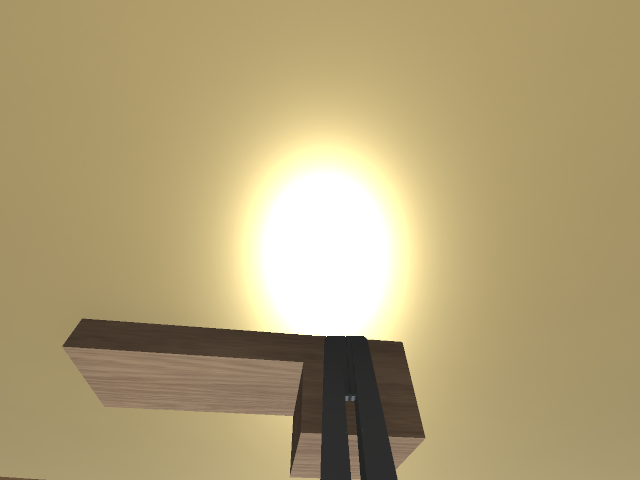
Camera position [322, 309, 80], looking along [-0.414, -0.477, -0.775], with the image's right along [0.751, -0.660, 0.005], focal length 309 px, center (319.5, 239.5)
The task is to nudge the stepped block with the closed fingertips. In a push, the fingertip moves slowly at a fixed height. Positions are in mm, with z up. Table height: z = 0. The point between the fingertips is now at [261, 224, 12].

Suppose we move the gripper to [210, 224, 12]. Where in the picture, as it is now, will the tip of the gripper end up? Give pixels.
[258, 381]

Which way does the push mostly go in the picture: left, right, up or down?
left

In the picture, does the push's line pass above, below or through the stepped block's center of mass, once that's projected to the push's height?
Above it

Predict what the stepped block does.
It slides, and turns counterclockwise by about 10° (seen from above).
